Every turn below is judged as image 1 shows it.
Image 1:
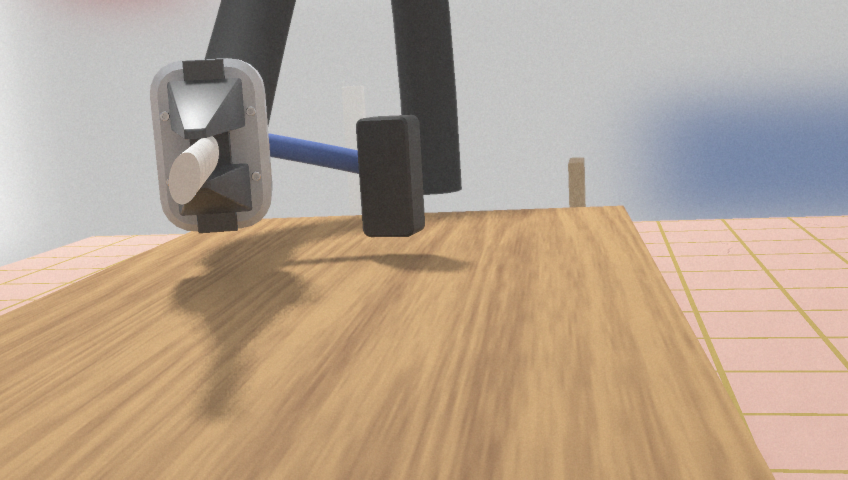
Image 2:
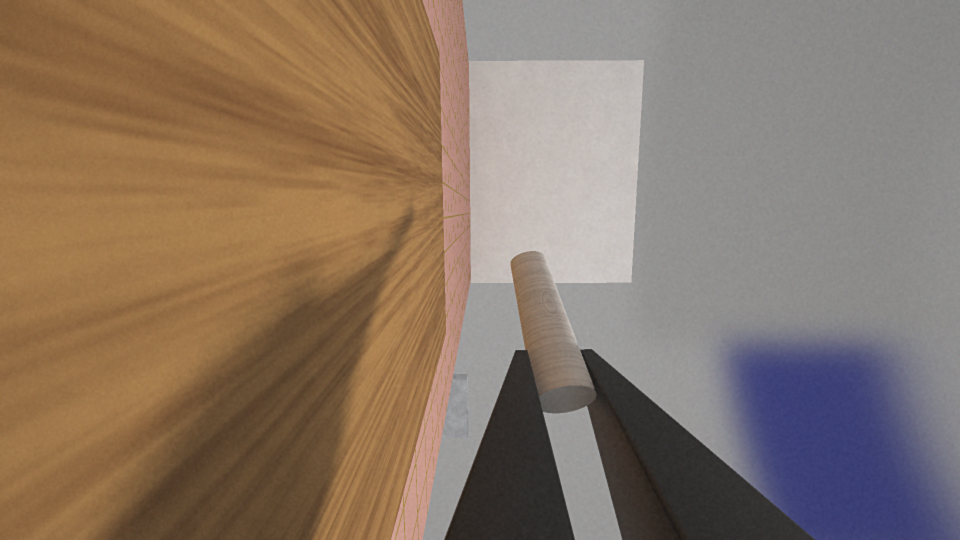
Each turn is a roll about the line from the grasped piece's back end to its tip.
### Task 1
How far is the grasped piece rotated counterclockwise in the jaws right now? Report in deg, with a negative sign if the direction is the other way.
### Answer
-13.7
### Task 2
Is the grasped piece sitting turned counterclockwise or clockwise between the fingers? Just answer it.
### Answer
clockwise
